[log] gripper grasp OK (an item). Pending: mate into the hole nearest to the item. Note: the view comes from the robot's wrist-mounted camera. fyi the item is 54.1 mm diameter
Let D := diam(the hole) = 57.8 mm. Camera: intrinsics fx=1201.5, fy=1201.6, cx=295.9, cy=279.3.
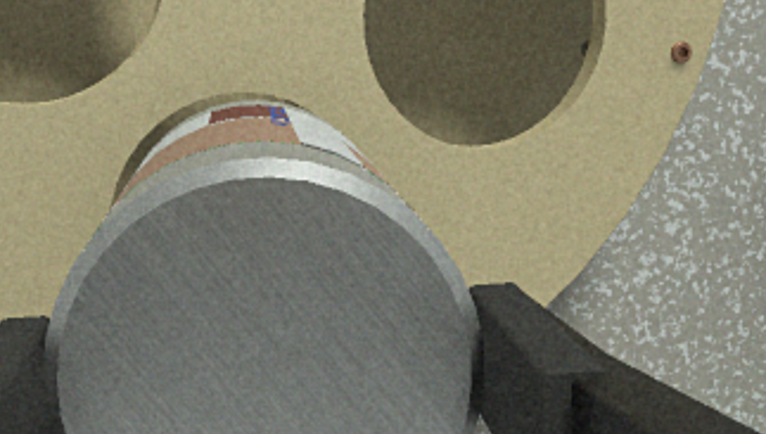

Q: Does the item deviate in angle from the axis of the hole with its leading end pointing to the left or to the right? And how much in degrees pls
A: Right, 11.9 deg
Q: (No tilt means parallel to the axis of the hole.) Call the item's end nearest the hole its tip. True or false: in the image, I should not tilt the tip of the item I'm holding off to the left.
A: False
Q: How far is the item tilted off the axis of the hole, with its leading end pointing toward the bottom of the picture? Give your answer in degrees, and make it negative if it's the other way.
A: -0.6
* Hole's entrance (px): (243, 226)
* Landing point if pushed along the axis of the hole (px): (242, 222)
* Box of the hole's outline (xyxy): [109, 92, 369, 355]
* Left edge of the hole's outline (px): (109, 232)
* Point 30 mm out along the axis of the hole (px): (275, 250)
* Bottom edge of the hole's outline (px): (244, 355)
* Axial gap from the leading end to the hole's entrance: 0.0122 m
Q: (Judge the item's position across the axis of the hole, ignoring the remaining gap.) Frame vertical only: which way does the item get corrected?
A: Toward the bottom
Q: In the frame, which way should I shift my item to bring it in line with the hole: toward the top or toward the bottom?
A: bottom
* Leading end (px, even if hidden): (255, 231)
